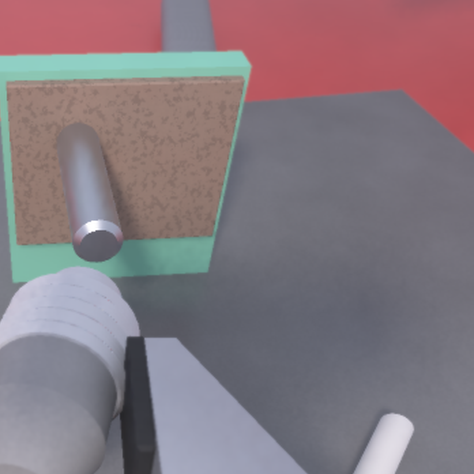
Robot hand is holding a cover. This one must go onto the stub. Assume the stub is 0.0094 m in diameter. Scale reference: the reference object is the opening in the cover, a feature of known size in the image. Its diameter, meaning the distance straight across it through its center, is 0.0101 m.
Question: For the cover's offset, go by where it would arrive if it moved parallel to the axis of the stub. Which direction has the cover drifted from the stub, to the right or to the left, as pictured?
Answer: It has drifted to the left.
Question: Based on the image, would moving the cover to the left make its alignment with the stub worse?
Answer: Yes
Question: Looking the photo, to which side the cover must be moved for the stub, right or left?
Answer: Right
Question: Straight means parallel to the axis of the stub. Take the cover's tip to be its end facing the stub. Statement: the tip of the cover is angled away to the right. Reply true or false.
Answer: true
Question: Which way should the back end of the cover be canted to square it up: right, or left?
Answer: It should be canted right.
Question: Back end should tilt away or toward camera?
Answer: away
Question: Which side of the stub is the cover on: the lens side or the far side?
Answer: the far side
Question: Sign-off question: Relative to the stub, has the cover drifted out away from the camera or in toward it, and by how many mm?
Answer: Out away from the camera, 1 mm
